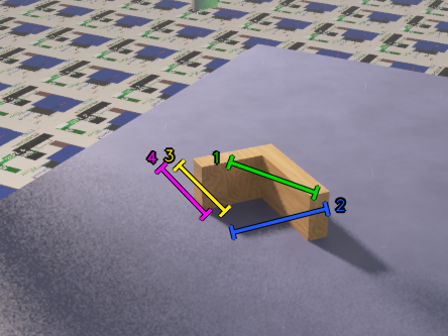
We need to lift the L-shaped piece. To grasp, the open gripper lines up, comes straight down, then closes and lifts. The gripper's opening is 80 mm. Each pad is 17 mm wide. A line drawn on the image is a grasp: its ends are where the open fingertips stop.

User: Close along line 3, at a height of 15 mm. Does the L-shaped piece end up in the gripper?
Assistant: Yes.
